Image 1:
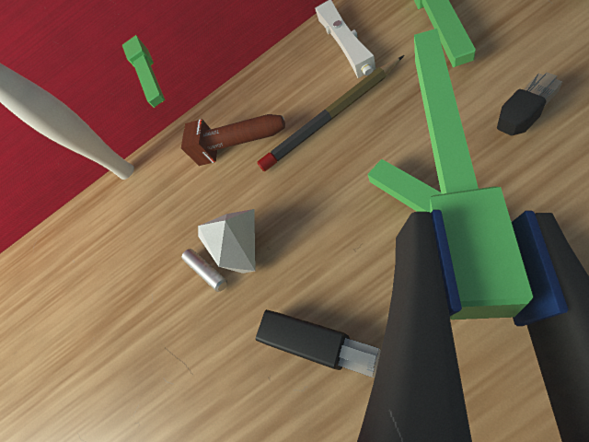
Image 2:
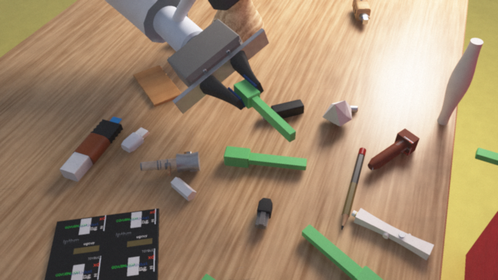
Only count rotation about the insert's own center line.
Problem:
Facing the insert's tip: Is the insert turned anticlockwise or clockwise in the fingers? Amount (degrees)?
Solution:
clockwise, 20°

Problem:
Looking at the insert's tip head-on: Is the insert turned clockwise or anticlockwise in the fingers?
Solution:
clockwise

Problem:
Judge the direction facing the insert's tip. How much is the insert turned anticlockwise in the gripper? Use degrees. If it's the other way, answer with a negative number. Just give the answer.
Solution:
-20
